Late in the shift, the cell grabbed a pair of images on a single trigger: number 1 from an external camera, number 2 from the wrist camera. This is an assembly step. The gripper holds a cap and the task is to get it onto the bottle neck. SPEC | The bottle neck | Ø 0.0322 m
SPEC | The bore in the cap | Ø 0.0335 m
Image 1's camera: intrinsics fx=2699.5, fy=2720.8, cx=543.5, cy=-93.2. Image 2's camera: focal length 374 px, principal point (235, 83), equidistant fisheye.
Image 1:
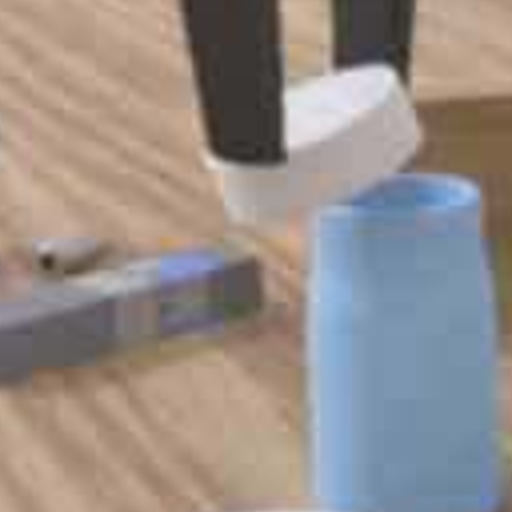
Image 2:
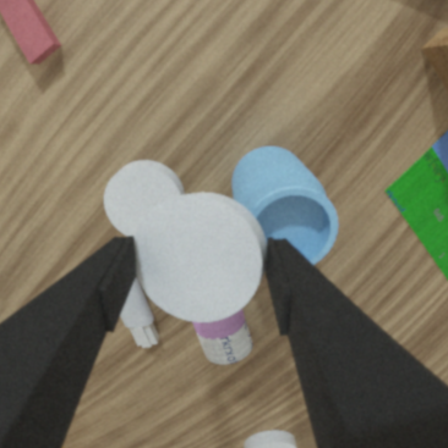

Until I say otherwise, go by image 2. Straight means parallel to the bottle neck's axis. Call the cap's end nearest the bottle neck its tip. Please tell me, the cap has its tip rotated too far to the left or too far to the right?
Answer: Too far to the right.
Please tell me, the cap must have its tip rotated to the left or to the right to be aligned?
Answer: To the left.
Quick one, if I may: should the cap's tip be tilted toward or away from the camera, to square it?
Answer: Toward
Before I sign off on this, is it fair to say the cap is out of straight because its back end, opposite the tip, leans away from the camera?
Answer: No
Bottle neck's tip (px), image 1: (396, 193)
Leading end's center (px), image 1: (326, 174)
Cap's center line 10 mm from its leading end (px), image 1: (305, 125)
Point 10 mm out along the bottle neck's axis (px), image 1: (394, 142)
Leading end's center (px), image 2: (206, 252)
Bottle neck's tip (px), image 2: (292, 232)
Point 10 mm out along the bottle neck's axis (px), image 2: (298, 244)
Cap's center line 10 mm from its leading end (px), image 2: (195, 259)
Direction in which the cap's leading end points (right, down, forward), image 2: [0.21, 0.24, 0.95]
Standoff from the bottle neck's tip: 10.1 mm
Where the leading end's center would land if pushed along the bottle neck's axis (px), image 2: (207, 238)
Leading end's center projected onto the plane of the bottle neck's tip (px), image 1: (329, 229)
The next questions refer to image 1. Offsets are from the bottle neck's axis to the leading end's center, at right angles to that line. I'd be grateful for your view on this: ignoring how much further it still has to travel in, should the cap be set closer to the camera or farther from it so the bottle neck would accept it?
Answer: farther
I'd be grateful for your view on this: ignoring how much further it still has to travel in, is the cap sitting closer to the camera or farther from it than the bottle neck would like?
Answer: closer
